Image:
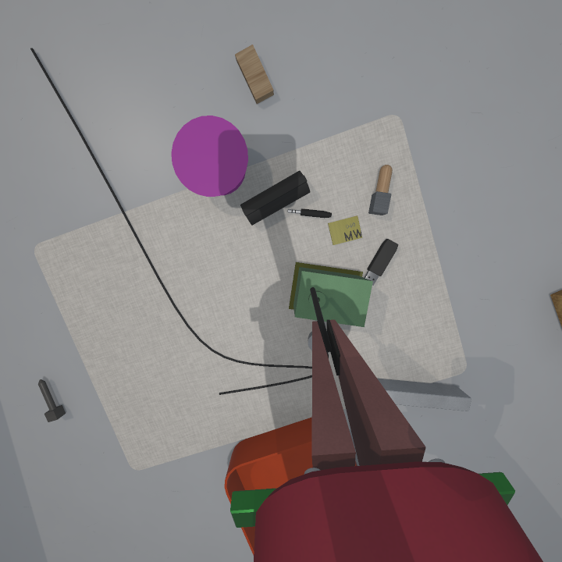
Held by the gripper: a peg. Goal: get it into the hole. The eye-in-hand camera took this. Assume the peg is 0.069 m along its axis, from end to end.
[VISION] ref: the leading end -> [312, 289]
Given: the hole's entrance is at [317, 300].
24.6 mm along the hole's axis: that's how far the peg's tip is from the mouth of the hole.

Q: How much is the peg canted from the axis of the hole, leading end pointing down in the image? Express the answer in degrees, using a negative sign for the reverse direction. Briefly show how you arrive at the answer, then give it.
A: Leading end at [312, 289]
50 mm back along its center line: [322, 328]
If it were straight, that would be at [320, 302]
The difference has a component of 27.4 px down in the image
At about 1.59 px/mm, that's 27.4 / 1.59 = 17.2 mm
Its rear end leans asin(17.2 / 50) = 20° that way, so its leading end points up in the image
So: -20
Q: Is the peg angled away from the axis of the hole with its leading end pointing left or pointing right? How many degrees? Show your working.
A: Leading end at [312, 289]
50 mm back along its center line: [322, 328]
If it were straight, that would be at [320, 302]
The difference has a component of 3.3 px right
At about 1.63 px/mm, that's 3.3 / 1.63 = 2.0 mm
Its rear end leans asin(2.0 / 50) = 2° that way, so its leading end points left
So: left, 2 deg
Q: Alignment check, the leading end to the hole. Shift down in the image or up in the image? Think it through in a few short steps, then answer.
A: Leading end at [312, 289], hole at [317, 300]
Gap along the axis ≈ 24.6 mm
Pushed straight in, it lands at [309, 285]
Its miss has a component of 14.8 px up in the image
Scale that way ≈ 1.12 px/mm
Offset = 14.8 / 1.12 = 13.2 mm
So: down
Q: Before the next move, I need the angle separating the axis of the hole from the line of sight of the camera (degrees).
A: 13 deg
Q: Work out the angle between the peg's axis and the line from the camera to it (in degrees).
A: 30 deg
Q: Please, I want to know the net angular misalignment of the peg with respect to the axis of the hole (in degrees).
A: 20 deg
